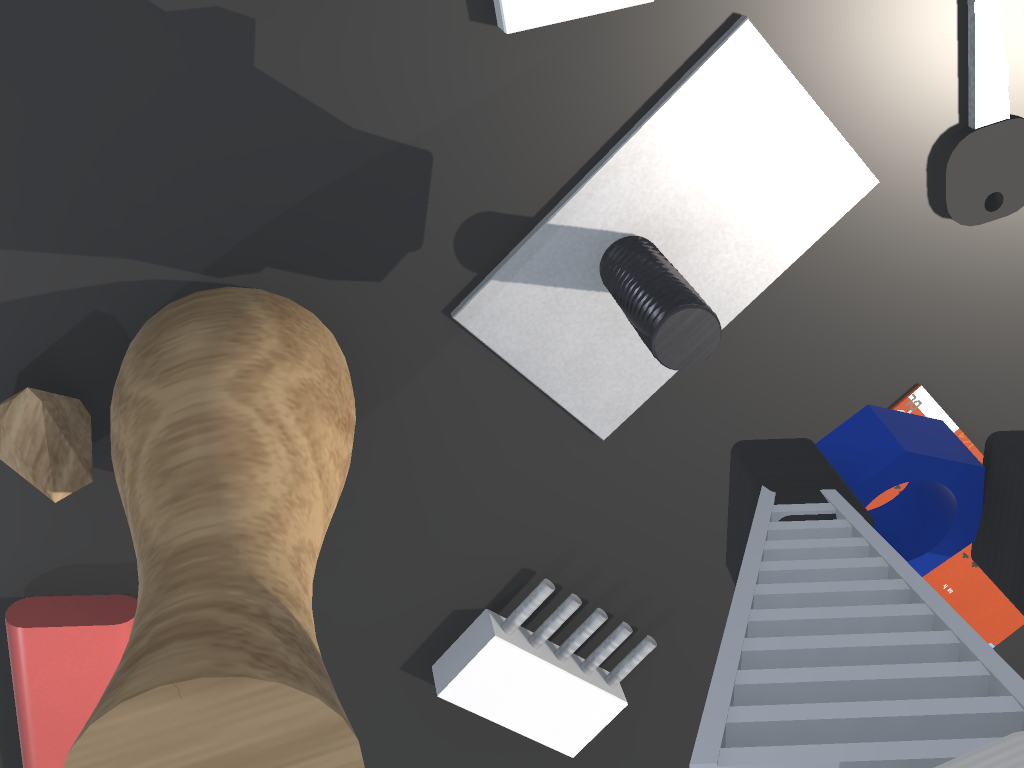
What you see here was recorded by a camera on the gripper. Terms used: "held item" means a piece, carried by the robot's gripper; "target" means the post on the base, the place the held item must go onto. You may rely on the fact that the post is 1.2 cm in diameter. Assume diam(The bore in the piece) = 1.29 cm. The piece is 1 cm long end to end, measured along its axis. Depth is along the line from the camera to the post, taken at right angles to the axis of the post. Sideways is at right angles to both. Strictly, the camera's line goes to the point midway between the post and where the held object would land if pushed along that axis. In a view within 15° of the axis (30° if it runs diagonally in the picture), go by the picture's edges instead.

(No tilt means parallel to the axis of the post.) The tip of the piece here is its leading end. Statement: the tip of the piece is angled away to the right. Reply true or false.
true

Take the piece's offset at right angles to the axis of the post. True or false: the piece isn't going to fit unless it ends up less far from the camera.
True

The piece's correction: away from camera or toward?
Toward the camera.

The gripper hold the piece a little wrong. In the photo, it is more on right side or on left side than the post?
Right side

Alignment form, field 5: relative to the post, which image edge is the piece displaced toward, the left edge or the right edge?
Right edge

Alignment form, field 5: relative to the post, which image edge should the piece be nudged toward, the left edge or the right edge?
Left edge
